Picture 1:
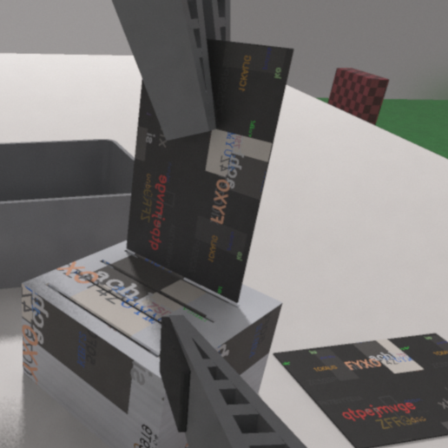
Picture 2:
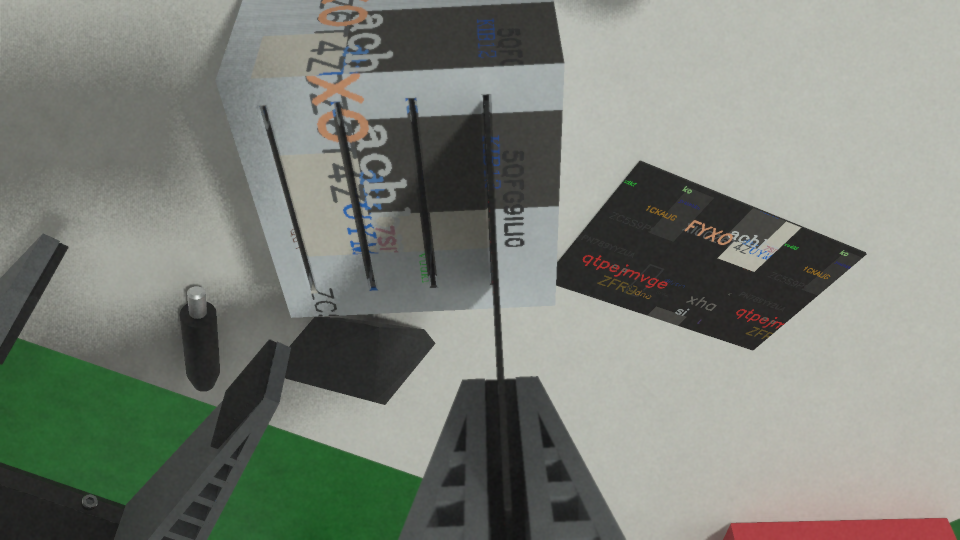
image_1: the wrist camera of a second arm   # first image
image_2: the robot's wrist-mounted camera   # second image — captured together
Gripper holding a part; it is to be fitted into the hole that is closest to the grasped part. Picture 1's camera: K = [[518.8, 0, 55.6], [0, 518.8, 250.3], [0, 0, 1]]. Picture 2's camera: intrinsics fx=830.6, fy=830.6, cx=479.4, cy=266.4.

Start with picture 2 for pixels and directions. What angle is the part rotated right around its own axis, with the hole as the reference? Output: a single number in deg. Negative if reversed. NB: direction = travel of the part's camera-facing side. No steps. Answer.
0
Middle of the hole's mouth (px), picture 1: [176, 275]
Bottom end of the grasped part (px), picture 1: [177, 273]
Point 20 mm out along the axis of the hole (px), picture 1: [183, 230]
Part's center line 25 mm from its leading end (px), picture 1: [185, 215]
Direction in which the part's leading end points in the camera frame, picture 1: [-0.02, 0.88, 0.47]
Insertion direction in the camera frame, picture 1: [-0.02, 0.88, 0.47]
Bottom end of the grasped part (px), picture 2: [490, 203]
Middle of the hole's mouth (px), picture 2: [490, 200]
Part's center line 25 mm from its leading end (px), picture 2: [495, 288]
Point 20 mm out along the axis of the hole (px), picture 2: [493, 266]
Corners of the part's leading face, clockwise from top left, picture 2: [484, 106], [488, 105], [495, 282], [492, 282]
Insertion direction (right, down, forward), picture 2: [-0.03, -0.72, 0.69]
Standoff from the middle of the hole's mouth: 1 mm
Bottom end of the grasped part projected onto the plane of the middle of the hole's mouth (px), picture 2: [490, 200]
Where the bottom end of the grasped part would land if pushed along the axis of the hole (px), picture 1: [176, 275]
